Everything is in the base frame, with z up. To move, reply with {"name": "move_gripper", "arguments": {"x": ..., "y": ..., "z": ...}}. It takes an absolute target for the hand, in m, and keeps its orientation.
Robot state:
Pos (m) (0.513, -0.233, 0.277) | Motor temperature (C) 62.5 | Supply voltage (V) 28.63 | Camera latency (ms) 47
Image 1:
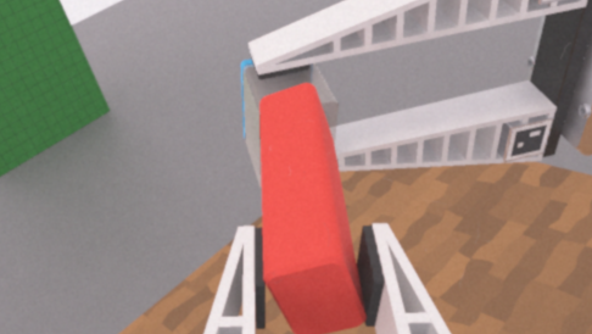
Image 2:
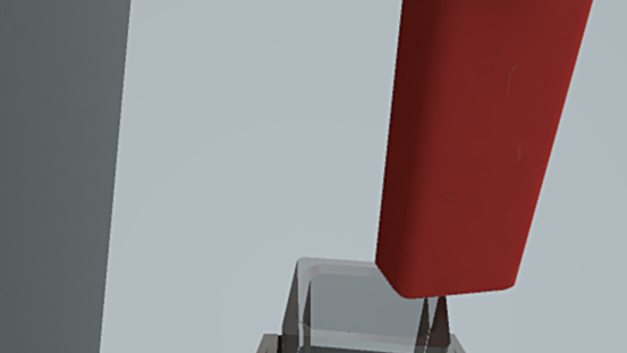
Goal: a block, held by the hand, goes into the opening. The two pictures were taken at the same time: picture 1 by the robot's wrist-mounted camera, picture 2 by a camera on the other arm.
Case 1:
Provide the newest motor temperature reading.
62.5 C
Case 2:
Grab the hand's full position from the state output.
(0.513, -0.233, 0.277)
